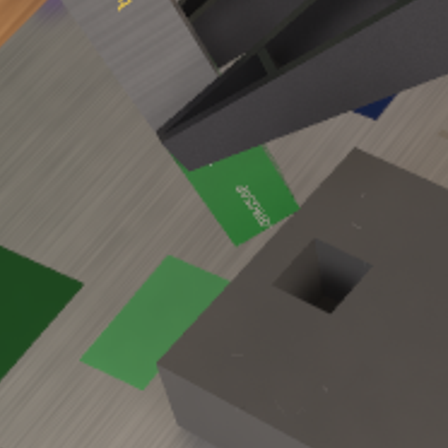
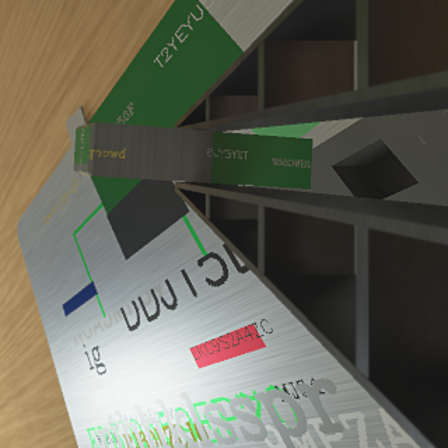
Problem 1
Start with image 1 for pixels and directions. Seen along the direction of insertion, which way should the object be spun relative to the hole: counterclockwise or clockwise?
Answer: It should be spun counterclockwise.
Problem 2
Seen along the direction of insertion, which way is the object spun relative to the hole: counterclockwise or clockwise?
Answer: It's spun clockwise.
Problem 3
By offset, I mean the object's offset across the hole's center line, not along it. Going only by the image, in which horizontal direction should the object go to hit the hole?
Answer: Rightward
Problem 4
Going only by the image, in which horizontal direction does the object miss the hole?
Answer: Leftward
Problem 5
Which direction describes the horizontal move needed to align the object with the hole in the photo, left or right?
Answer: Right
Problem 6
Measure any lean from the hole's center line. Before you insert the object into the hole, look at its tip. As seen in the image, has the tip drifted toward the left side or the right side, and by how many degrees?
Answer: The right side, 16 degrees
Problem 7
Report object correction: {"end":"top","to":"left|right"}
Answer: {"end":"top","to":"right"}
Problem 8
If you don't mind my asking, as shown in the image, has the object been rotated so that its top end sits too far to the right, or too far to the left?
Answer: Its top end sits 16° too far to the left.
